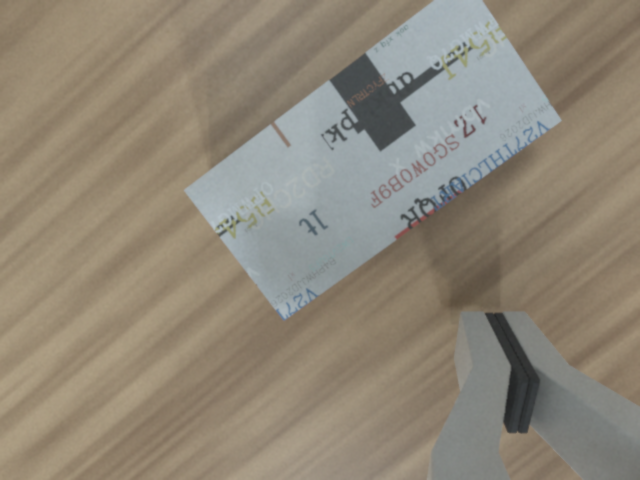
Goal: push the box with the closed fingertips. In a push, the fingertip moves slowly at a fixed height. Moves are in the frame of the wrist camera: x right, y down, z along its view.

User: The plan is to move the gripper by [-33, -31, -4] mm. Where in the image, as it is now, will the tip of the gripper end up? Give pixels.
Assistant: [342, 196]

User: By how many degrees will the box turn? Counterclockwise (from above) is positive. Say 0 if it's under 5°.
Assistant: -30
